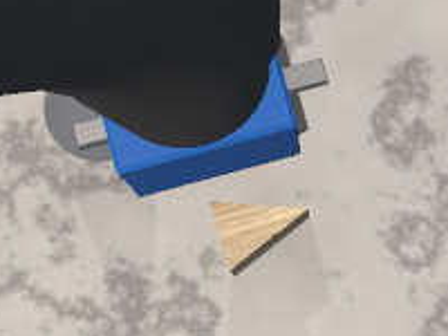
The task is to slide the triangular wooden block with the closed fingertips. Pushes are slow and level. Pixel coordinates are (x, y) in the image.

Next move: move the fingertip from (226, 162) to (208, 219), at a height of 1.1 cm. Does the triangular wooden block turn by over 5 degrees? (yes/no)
yes
